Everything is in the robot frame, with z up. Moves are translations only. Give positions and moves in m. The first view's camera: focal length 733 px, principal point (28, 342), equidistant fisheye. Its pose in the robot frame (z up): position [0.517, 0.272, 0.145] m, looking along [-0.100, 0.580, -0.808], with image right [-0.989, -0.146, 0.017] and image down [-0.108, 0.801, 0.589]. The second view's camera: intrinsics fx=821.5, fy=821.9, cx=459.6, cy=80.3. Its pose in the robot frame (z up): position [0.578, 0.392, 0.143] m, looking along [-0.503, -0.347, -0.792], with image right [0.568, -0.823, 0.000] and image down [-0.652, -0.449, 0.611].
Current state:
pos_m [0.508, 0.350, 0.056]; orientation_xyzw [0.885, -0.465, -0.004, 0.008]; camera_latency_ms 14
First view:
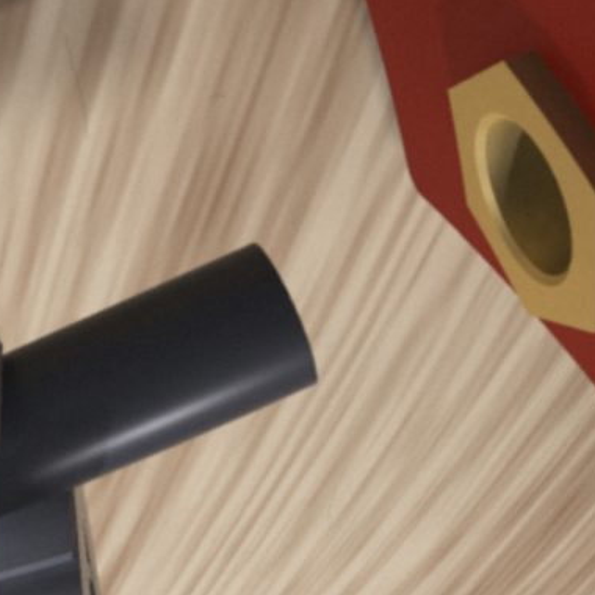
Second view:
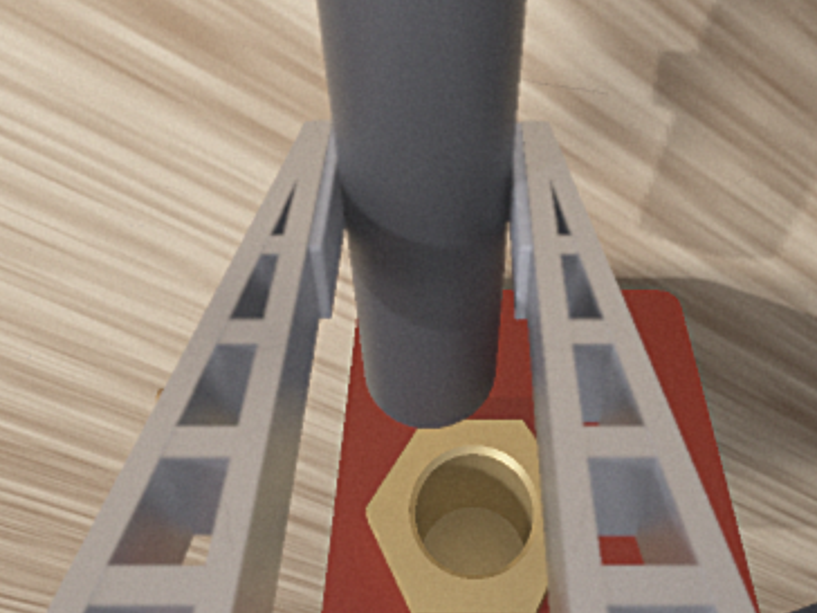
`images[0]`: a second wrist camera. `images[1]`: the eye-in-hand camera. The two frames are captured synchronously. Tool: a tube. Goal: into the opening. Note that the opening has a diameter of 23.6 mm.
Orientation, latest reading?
[0.885, -0.465, -0.004, 0.008]
